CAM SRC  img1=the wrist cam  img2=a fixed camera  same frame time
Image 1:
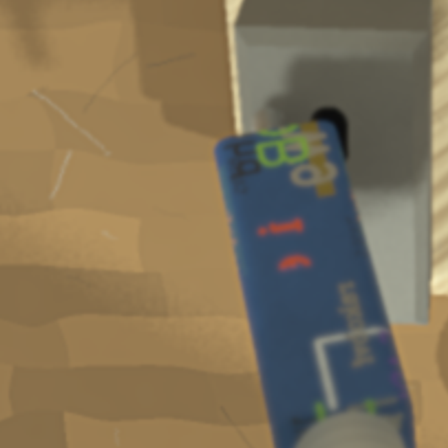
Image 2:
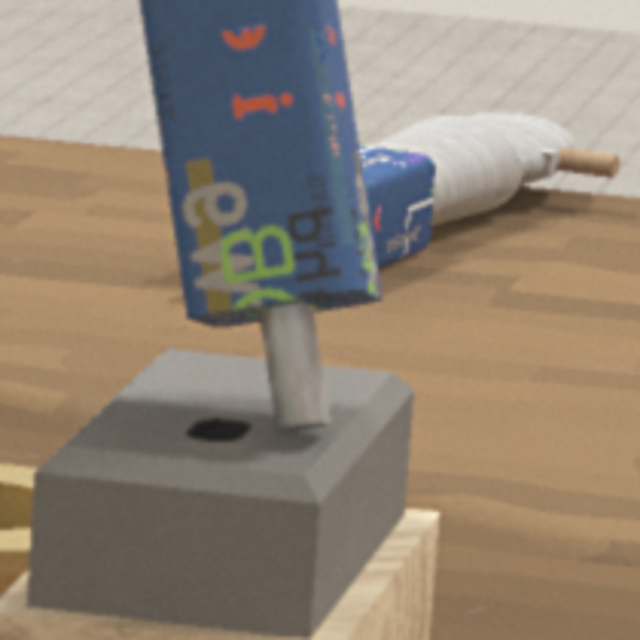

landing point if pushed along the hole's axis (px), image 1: [270, 125]
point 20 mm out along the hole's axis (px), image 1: [308, 242]

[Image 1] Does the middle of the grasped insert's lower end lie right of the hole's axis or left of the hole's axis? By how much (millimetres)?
left, 6.0 mm

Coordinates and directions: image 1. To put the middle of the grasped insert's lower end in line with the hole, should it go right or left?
right
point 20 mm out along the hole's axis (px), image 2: [238, 135]
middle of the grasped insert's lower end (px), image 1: [269, 130]
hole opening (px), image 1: [329, 137]
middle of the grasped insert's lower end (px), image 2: [303, 427]
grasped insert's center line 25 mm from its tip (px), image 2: [247, 56]

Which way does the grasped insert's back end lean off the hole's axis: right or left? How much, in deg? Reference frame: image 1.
right, 18°

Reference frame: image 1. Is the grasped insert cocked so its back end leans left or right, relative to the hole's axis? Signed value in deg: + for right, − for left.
18
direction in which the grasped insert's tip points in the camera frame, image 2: [0.15, 0.99, 0.01]
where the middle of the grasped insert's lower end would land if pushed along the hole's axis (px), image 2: [302, 443]
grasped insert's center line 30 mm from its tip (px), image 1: [322, 353]
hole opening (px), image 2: [218, 430]
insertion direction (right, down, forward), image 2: [-0.05, 0.95, 0.31]

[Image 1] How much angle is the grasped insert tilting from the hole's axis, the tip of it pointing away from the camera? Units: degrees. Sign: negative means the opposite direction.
-10

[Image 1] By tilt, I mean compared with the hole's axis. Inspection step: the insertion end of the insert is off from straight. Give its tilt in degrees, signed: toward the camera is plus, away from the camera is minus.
10°

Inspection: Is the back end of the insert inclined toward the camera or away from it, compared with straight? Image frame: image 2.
The back end is inclined 17° away from the camera.

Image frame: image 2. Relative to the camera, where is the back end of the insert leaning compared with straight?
Away from the camera
